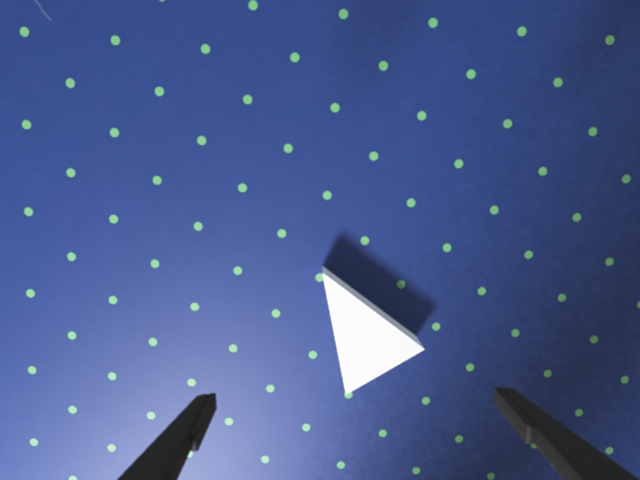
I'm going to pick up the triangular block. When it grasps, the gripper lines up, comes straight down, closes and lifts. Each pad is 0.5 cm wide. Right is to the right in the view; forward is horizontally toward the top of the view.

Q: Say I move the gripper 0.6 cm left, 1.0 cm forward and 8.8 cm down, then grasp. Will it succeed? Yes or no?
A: Yes
